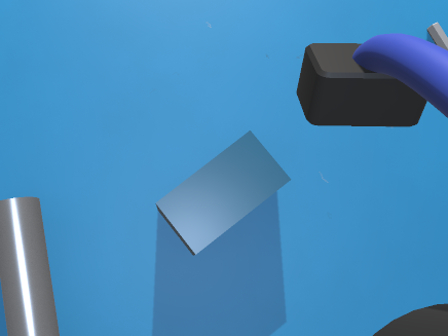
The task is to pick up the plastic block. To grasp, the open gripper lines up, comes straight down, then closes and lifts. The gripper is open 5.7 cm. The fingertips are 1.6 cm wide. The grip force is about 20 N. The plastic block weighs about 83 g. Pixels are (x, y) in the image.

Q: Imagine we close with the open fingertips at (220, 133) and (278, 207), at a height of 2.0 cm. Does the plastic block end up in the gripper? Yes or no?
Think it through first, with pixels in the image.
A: Way in: clear.
The fingers overlap it by 1.6 cm from their tips.
Width at the pads: 3.6 cm
Once gripped, the pads press on it head-on.
Weight: about 83 g
Center of mass: (220, 195), 2.3 cm horizontally from the middle of where it's gripped
The pads can hold that.
Answer: Yes
